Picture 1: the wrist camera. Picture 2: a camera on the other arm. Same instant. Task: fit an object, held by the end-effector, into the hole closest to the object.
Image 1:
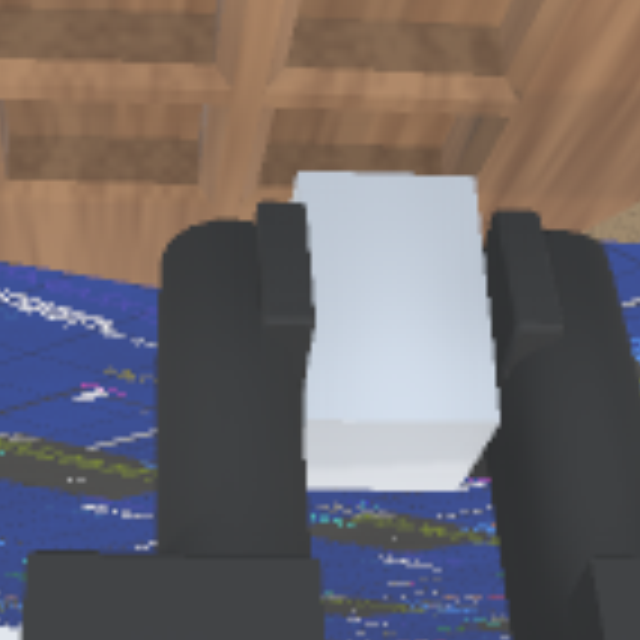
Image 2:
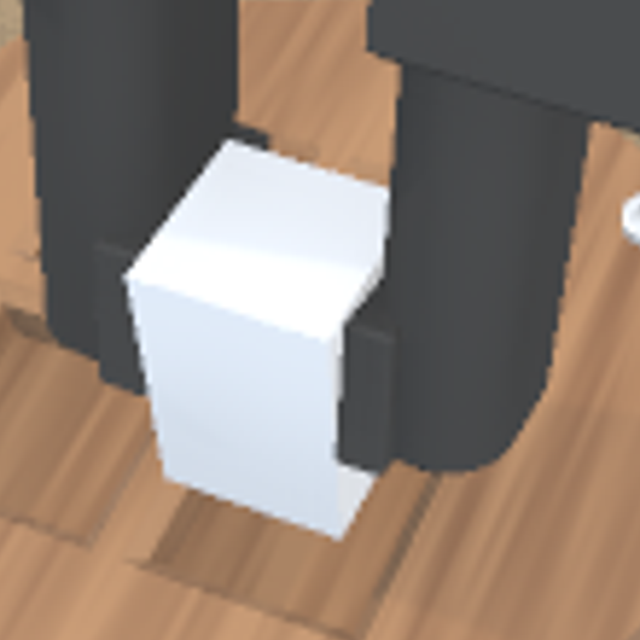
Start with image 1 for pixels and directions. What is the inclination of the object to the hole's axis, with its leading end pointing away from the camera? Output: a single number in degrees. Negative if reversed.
+8.5
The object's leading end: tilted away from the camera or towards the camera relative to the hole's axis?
Away
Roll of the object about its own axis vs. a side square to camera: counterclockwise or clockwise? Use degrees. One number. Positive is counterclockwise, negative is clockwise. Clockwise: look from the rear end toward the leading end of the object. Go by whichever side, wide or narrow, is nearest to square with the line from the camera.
-11.3
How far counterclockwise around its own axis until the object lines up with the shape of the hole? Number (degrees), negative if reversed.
0.0
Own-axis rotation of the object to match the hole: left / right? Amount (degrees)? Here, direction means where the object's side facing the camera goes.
0.0 degrees
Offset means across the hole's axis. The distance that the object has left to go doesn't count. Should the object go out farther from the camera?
Yes
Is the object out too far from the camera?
No
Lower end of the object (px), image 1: (372, 219)
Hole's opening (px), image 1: (367, 164)
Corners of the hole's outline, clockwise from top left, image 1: (277, 115), (489, 123), (444, 207), (256, 201)
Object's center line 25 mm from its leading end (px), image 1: (385, 420)
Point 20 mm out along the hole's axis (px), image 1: (373, 324)
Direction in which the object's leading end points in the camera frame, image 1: [0.01, -0.86, 0.51]
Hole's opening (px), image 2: (295, 495)
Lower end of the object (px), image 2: (294, 439)
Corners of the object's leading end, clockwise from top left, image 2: (251, 347), (418, 402), (340, 539), (165, 478)
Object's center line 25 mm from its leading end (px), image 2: (278, 269)
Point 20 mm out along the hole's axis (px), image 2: (270, 395)
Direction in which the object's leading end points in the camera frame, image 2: [-0.05, 0.59, 0.80]
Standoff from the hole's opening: 8.1 mm
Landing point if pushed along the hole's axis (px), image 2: (303, 477)
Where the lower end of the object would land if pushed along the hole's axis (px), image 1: (370, 156)
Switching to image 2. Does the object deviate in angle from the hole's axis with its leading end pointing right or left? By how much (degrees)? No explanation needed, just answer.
Left, 4.9 degrees
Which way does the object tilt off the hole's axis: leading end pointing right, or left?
Left
